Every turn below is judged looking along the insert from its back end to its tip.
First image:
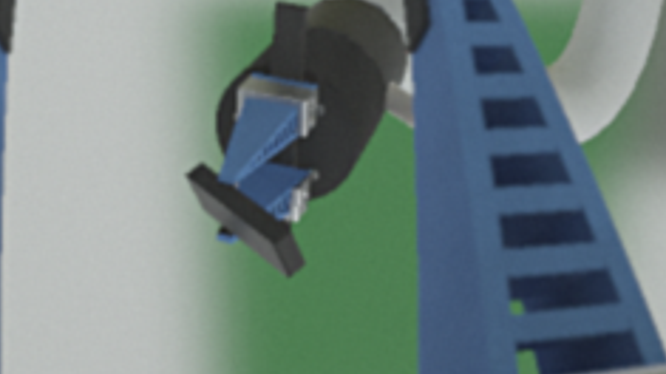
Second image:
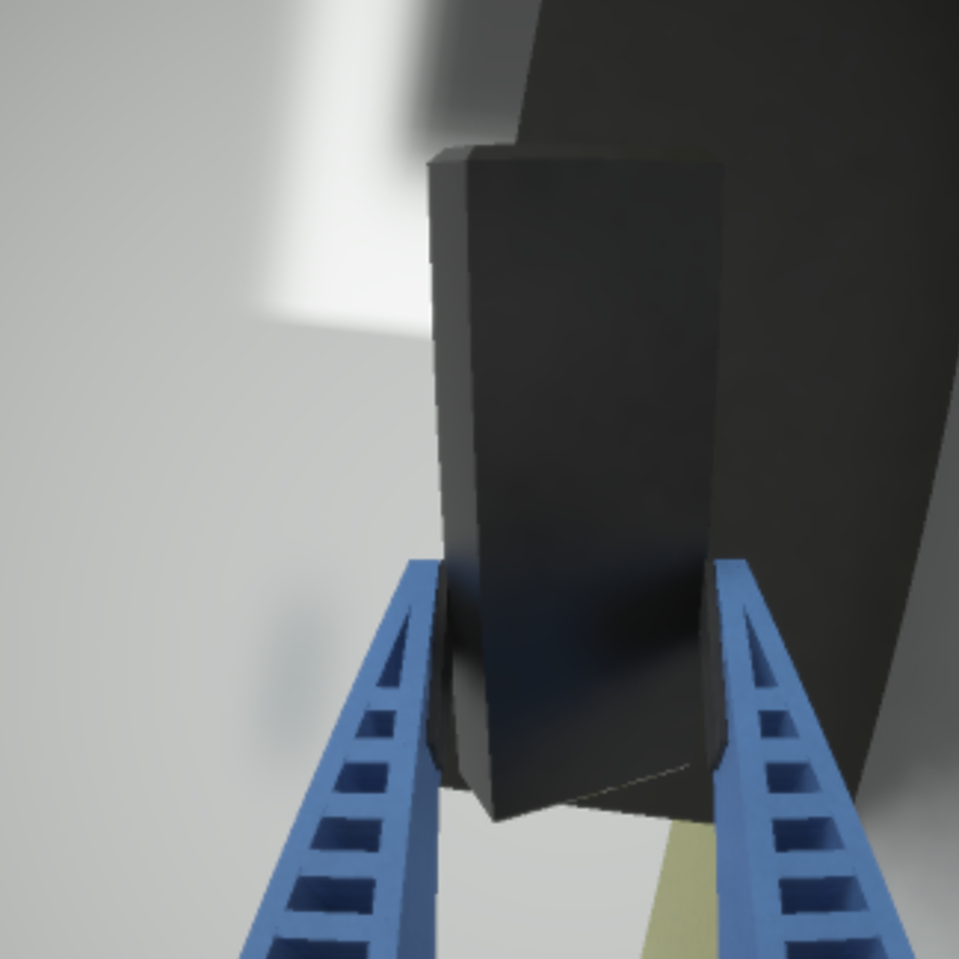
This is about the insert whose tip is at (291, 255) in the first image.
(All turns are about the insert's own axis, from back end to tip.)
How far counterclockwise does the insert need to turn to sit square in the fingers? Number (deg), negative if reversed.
26.1

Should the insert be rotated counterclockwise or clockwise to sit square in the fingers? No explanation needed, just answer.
Counterclockwise
